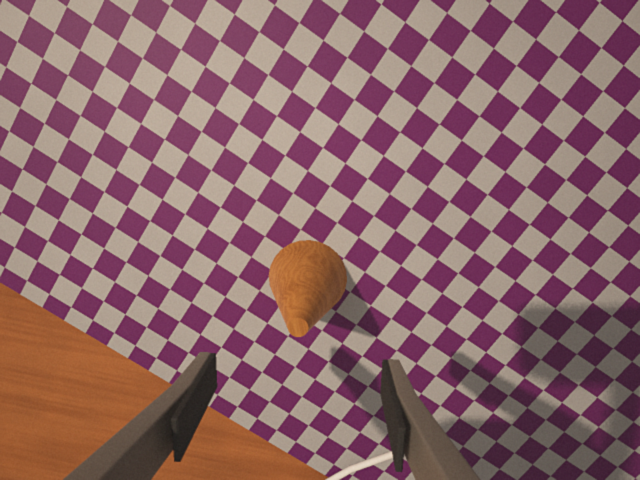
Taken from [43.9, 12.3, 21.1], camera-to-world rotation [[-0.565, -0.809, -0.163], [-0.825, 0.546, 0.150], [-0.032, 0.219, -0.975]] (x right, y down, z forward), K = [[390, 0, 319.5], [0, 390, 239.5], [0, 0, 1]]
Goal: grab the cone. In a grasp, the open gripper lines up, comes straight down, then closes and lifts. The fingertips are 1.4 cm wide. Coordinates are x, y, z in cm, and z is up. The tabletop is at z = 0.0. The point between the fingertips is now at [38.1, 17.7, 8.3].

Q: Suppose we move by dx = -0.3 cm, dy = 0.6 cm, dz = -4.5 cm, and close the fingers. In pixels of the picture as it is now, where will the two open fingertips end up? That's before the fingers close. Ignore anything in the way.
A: [237, 330] and [361, 334]

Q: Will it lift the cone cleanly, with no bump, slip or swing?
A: No.

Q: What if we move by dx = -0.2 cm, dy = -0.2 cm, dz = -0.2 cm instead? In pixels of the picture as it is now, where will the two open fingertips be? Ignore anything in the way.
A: [225, 368] and [387, 374]

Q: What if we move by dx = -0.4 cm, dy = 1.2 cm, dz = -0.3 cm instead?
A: [201, 389] and [359, 395]
